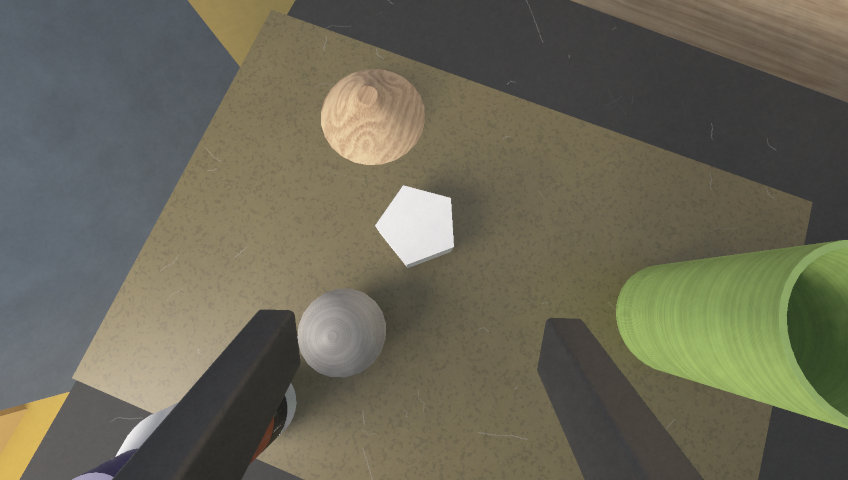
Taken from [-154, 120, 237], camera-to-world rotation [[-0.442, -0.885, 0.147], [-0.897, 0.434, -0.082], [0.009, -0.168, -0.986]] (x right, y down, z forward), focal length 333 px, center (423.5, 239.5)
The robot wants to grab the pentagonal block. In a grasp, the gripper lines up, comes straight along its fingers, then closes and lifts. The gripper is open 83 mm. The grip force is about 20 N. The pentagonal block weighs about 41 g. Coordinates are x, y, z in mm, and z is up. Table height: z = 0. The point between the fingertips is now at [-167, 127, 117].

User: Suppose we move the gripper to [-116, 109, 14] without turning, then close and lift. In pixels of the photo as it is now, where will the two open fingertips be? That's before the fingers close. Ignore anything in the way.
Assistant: [350, 236] and [472, 239]

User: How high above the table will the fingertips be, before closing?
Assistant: 14 mm

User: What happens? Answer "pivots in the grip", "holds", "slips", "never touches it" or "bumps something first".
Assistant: holds

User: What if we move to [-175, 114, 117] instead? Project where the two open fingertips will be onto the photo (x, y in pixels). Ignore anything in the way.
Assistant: [342, 339] and [582, 346]

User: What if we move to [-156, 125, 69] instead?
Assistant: [330, 301] and [497, 306]

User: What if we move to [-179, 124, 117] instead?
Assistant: [321, 366] and [564, 373]

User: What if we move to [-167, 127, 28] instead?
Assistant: [352, 319] and [488, 323]
